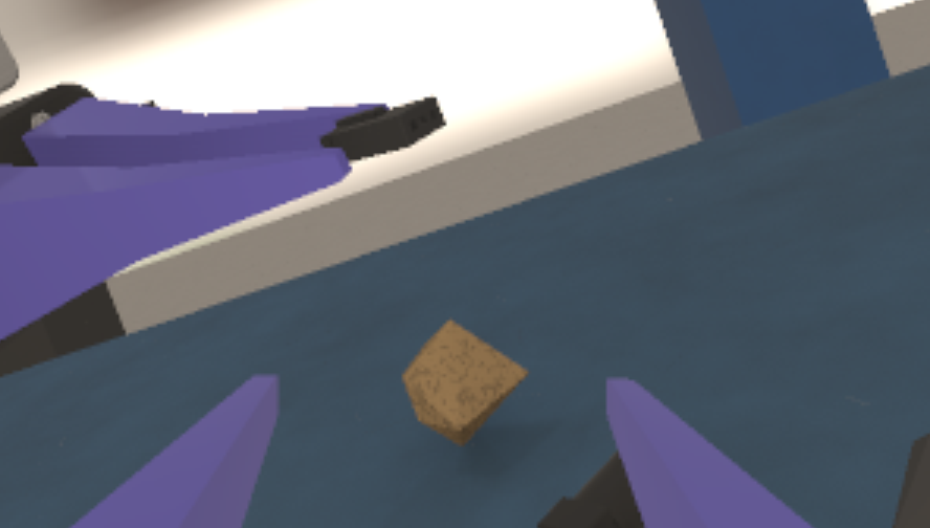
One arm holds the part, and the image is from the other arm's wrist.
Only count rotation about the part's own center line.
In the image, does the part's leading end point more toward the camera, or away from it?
toward

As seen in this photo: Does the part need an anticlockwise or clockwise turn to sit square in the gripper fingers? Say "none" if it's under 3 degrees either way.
anticlockwise

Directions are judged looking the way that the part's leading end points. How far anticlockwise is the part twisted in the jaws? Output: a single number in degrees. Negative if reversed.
+10.7
